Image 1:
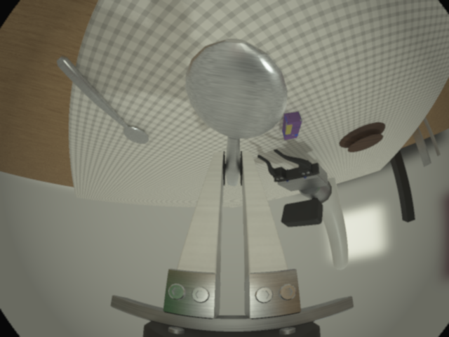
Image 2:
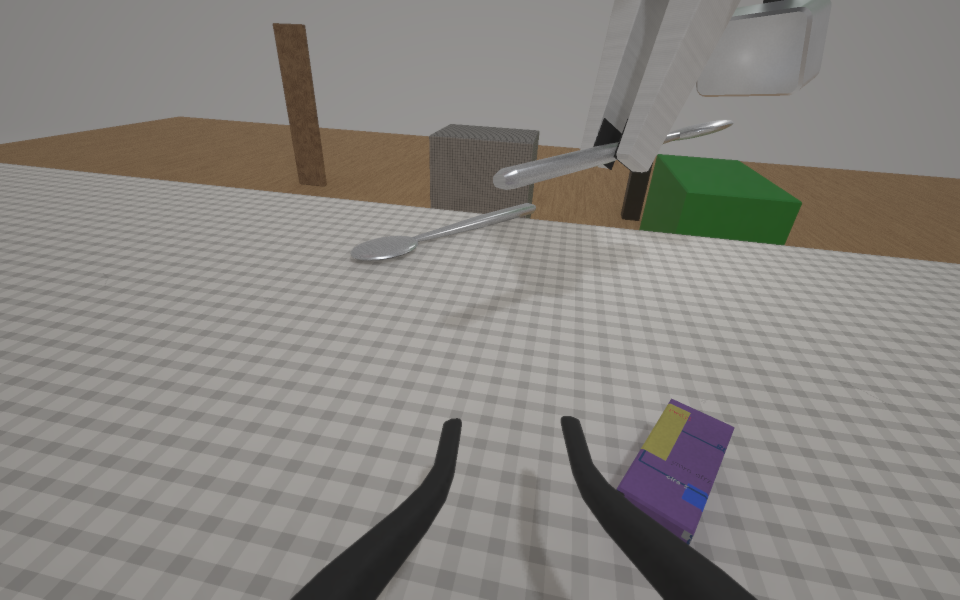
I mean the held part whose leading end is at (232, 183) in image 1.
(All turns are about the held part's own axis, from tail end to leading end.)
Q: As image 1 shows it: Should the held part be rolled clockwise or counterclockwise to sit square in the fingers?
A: Counterclockwise
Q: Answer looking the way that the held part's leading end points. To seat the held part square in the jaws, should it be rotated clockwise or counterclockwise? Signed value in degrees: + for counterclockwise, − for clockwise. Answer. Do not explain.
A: +13
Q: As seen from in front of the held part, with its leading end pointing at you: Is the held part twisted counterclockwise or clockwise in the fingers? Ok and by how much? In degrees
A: Counterclockwise, 13°
